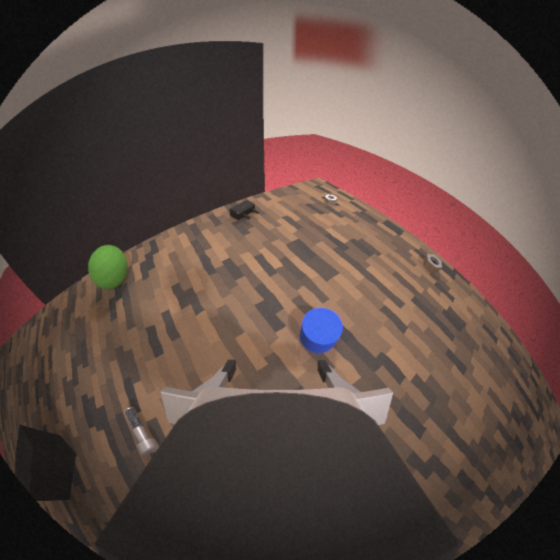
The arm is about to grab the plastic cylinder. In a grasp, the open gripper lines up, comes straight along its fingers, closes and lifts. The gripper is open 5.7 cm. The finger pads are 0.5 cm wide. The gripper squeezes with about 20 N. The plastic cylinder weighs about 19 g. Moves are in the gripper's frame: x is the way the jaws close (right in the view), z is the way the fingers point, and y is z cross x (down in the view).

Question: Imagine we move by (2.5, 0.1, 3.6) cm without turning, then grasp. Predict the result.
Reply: A finger catches its edge, and pushes it aside.

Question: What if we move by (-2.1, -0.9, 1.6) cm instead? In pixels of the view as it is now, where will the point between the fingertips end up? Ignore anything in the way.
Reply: (249, 346)

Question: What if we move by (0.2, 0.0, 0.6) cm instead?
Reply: (279, 362)

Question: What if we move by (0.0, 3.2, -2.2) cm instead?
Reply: (276, 420)

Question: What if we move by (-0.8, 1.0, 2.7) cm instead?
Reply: (267, 363)

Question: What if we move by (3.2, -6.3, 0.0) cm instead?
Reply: (325, 274)

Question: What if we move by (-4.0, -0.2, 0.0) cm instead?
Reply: (220, 361)

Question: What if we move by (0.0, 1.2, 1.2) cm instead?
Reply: (276, 372)
